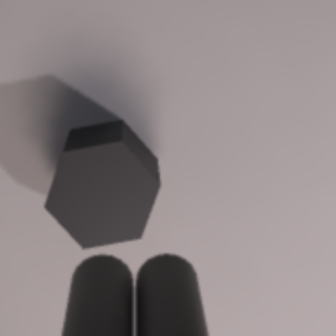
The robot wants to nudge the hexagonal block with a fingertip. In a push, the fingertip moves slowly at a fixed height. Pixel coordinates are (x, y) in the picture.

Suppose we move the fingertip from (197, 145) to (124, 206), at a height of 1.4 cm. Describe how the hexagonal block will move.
It slides, and turns clockwise by about 50° (seen from above).
